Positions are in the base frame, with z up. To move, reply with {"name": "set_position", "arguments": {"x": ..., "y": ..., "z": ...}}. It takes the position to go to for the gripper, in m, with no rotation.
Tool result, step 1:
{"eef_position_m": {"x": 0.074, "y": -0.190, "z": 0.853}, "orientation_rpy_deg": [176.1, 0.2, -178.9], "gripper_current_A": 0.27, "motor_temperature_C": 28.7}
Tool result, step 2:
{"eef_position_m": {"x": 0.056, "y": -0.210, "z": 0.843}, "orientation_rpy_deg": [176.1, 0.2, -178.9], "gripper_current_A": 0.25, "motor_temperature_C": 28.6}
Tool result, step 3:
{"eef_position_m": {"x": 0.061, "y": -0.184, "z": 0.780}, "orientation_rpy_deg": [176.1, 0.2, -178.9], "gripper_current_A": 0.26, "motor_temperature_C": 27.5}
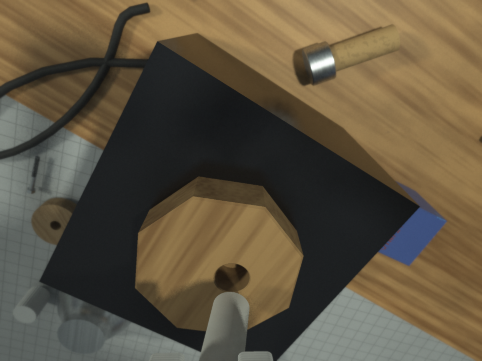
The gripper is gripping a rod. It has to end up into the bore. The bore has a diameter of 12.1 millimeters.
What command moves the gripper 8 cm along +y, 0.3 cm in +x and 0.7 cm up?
{"name": "set_position", "arguments": {"x": 0.064, "y": -0.104, "z": 0.787}}

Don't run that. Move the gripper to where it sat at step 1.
{"name": "set_position", "arguments": {"x": 0.074, "y": -0.190, "z": 0.853}}

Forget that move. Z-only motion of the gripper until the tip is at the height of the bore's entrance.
{"name": "set_position", "arguments": {"x": 0.061, "y": -0.184, "z": 0.771}}
